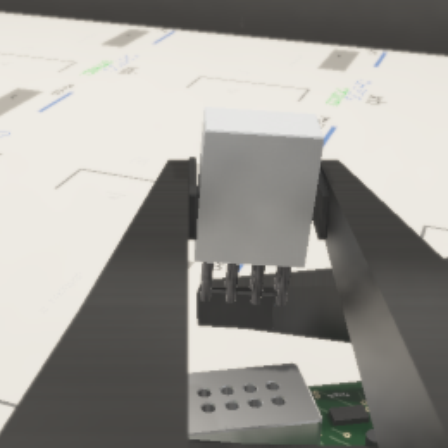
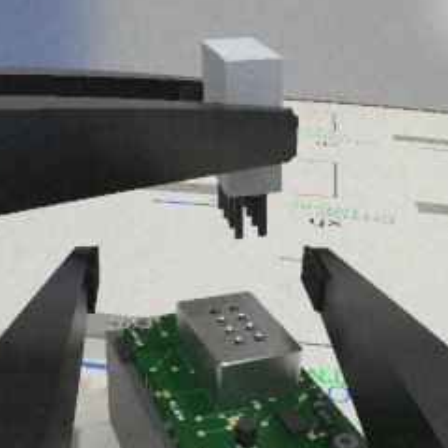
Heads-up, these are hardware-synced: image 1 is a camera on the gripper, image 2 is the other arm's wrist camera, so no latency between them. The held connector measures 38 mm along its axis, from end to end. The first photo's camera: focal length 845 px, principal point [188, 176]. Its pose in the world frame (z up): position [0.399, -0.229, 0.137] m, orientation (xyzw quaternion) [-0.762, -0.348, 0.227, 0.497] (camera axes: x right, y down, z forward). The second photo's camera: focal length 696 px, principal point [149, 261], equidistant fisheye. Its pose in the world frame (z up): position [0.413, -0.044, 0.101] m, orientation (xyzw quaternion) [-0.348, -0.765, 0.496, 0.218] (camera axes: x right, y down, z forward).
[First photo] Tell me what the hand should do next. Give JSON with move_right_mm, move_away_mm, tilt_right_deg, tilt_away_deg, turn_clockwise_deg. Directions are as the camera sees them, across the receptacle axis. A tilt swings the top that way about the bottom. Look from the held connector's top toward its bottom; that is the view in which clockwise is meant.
{"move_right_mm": 0.4, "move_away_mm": -0.1, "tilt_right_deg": -4, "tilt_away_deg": 3, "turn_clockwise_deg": -9}
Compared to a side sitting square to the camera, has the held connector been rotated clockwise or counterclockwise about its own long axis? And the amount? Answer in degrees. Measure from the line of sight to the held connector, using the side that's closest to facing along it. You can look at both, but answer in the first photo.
Counterclockwise, 7°
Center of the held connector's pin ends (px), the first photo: [242, 294]
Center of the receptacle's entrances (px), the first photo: [241, 396]
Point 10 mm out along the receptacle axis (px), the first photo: [242, 357]
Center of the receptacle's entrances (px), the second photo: [236, 323]
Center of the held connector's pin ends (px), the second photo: [241, 220]
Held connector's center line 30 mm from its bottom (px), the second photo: [240, 87]
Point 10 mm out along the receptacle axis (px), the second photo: [238, 285]
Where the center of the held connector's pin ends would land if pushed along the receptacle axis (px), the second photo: [236, 323]
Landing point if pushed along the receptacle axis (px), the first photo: [239, 396]
